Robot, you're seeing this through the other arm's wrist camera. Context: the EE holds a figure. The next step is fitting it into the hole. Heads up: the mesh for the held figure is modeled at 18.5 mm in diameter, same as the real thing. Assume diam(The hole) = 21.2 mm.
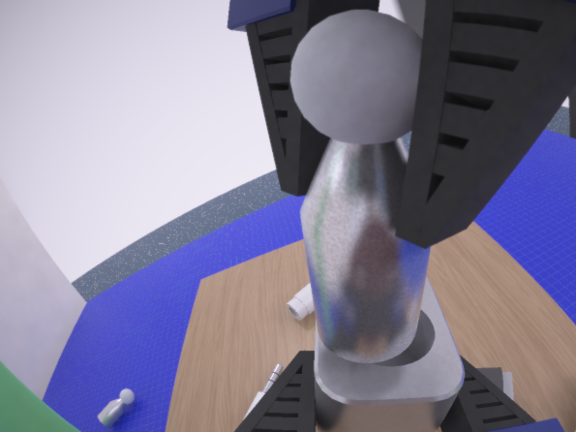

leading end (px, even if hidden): (366, 323)
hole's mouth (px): (385, 327)
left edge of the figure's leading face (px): (321, 318)
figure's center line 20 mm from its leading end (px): (367, 230)
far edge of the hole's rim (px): (389, 296)
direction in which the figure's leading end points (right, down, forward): [0.08, 0.73, 0.68]
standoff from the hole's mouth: 5.5 mm
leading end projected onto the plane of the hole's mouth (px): (364, 343)
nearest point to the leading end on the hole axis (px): (389, 307)
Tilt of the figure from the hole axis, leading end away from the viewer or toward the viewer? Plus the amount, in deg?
6 deg away
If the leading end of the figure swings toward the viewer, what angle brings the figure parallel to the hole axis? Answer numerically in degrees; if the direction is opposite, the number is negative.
+6
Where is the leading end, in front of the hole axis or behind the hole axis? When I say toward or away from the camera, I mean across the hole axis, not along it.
in front
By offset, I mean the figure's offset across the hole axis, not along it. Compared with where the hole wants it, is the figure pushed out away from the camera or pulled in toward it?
Pulled in
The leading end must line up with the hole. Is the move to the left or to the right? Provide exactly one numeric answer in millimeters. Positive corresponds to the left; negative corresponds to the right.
-3.8
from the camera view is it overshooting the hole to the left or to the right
to the left
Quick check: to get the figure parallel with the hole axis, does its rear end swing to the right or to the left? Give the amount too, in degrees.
3 deg right
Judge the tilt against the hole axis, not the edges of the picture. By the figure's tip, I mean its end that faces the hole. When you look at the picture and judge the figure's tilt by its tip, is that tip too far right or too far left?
The tip is too far right.
